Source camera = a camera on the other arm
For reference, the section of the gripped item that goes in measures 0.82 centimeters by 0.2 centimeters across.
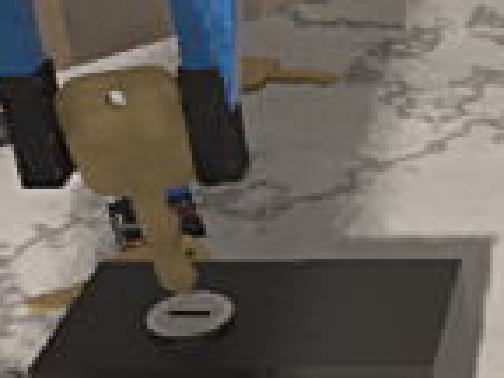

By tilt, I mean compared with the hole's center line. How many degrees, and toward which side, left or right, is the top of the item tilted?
7.1 degrees, left

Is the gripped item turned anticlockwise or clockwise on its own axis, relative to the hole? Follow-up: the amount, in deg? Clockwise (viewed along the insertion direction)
Can't tell exactly from this view: probably between 30.0° clockwise and 10.0° anticlockwise. I'd look again from closer, or from another side.

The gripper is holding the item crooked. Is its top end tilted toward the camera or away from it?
away

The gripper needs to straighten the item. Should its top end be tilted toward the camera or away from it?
toward
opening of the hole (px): (189, 314)
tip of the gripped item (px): (186, 293)
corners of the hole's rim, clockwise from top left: (170, 311), (212, 310), (208, 317), (166, 317)
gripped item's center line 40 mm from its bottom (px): (123, 114)
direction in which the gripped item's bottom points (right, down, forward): [0.20, 0.85, 0.49]
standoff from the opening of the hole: 5.0 mm
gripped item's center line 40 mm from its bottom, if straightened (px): (149, 112)
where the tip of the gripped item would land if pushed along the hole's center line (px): (190, 314)
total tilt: 7.6°
